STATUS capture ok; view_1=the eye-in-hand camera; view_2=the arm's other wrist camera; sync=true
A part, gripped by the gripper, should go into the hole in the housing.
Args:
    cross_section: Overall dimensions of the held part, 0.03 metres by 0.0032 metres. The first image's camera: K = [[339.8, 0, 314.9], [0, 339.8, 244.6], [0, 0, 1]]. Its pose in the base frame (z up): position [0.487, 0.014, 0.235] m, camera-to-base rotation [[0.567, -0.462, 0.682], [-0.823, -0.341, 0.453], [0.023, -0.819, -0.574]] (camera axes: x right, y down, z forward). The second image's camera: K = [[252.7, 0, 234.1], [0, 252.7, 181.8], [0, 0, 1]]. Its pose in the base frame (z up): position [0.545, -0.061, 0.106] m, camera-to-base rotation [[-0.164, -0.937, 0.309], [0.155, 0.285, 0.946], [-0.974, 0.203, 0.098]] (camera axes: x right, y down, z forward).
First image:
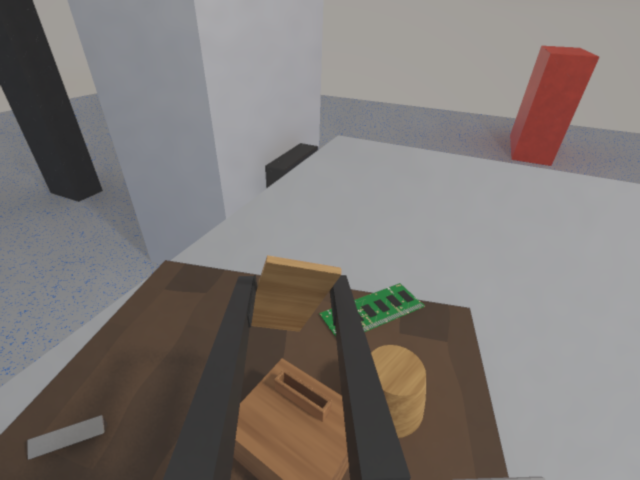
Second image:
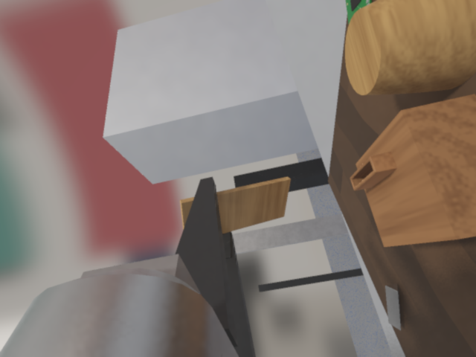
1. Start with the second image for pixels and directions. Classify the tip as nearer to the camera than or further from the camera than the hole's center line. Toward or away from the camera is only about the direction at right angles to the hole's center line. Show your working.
The second image: tip at (286, 197), hole at (360, 175)
The first image: tip at (272, 325), hole at (302, 389)
Let g be the gap along the axis, d the offset away from the second image's camera, and s the offset downward in the second image
s ≈ 4.2 mm
In the second image it looks 45.4 mm out along the axis: 0.94 g + 0.35 d - 0.01 s = 45.4
In the first image it looks -16.2 mm across the axis (right is positive): -0.65 d - 0.76 s = -16.2
Solving: g = 40.9 mm, d = 20.0 mm
Final answer: further
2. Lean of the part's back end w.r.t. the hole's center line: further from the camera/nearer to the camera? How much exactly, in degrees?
25° nearer
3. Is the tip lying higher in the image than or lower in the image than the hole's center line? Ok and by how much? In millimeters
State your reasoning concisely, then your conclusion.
Tip at (286, 197), hole at (360, 175)
Gap along the axis ≈ 41.0 mm
Pushed straight in, it lands at (350, 184)
Its miss has a component of 7.1 px toward the bottom of the picture
Scale that way ≈ 1.68 px/mm
Offset = 7.1 / 1.68 = 4.2 mm
Final answer: 4.2 mm lower
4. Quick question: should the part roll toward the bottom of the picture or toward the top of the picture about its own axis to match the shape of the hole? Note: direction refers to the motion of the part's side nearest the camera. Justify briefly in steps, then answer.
Across its tip, its midline runs from (283, 215) to (289, 177)
Matched to the hole, that would run from (276, 204) to (297, 189)
So it's rolled about 37° toward the top of the picture
Final answer: down
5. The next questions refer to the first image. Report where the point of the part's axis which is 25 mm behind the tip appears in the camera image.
(282, 308)
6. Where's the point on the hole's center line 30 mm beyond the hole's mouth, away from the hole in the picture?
(302, 357)
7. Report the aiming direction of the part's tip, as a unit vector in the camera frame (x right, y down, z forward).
[-0.28, 0.54, 0.79]
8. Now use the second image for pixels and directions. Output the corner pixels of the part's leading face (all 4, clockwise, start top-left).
(288, 176), (290, 179), (284, 216), (281, 213)
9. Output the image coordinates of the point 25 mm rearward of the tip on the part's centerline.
(251, 206)
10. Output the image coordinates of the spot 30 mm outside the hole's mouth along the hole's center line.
(306, 186)
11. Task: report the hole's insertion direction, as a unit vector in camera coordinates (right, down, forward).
[0.97, -0.20, -0.10]
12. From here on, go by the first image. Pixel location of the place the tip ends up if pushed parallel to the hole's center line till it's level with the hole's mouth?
(276, 371)
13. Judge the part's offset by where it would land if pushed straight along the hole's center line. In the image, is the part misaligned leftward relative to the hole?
Yes
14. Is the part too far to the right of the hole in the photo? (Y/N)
N
